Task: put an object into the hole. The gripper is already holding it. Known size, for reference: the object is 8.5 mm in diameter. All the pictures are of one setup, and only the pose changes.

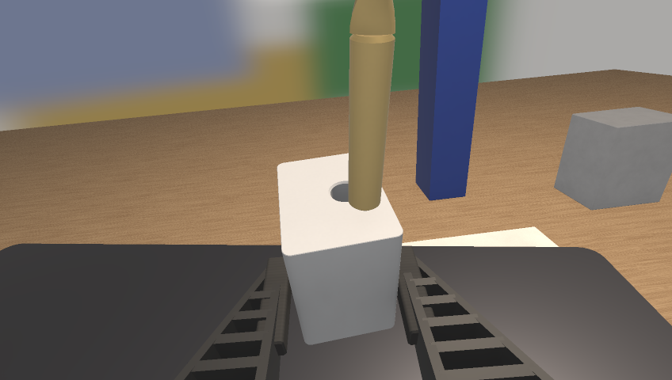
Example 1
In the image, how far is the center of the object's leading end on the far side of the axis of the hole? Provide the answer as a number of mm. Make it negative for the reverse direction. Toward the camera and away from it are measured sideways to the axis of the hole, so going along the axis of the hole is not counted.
-12.0
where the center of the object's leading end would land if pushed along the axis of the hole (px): [364, 217]

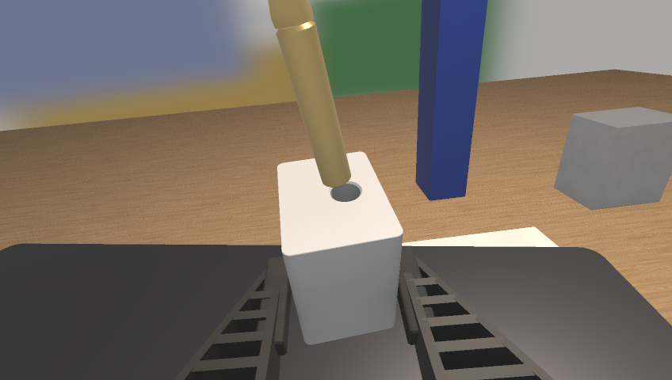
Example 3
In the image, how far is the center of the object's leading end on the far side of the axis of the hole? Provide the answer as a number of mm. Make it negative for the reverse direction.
-3.4
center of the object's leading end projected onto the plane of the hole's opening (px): [338, 198]

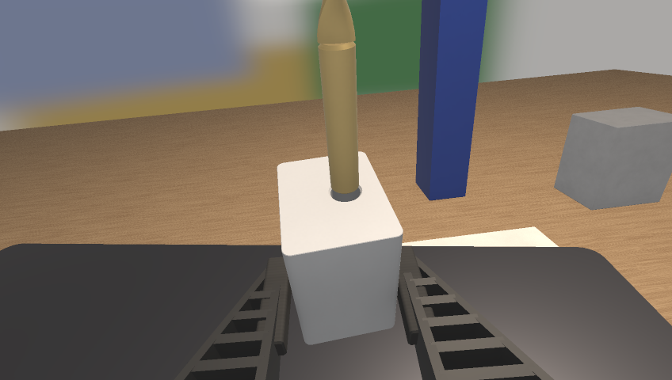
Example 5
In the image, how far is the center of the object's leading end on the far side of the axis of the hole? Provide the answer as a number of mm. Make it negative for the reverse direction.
0.0
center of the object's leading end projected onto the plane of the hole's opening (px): [345, 190]

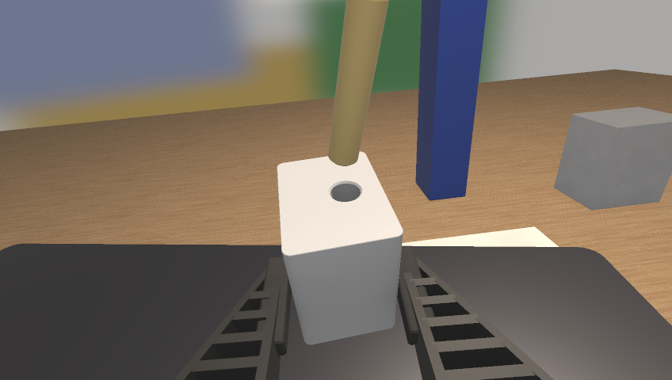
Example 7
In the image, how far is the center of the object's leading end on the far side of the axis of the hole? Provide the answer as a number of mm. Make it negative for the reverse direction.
-0.1
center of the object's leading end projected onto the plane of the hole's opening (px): [344, 191]

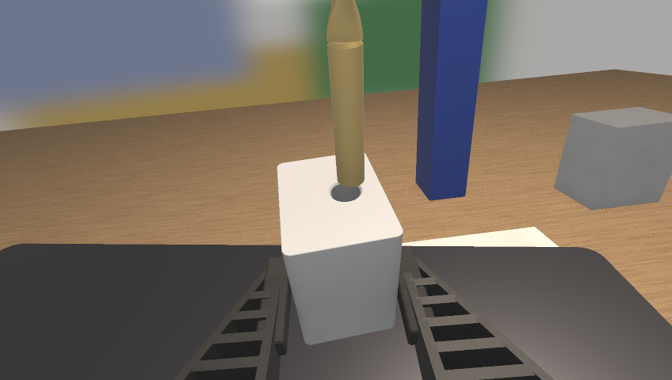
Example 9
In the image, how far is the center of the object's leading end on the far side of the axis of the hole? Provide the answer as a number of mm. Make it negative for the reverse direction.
3.7
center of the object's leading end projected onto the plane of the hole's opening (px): [351, 183]

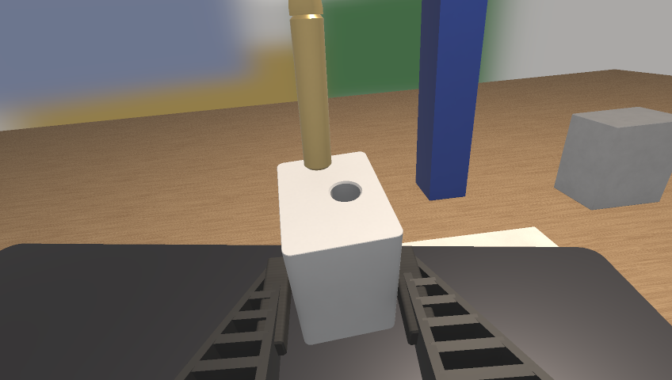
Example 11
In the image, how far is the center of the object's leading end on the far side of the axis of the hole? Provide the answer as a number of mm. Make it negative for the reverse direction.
6.3
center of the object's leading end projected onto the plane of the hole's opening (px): [319, 181]

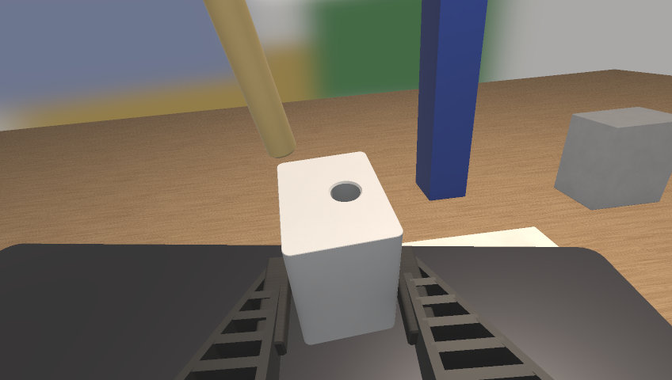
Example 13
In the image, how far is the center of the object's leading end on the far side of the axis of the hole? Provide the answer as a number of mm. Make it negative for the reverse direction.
4.3
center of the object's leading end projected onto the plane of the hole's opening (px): [290, 189]

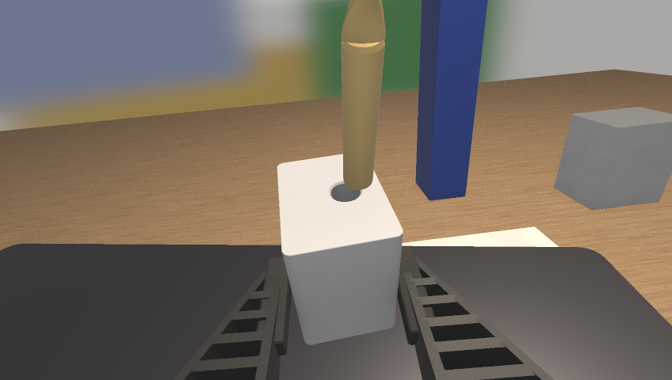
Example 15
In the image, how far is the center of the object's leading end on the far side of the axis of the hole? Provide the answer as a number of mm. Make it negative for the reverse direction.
-1.9
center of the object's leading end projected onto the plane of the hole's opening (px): [358, 194]
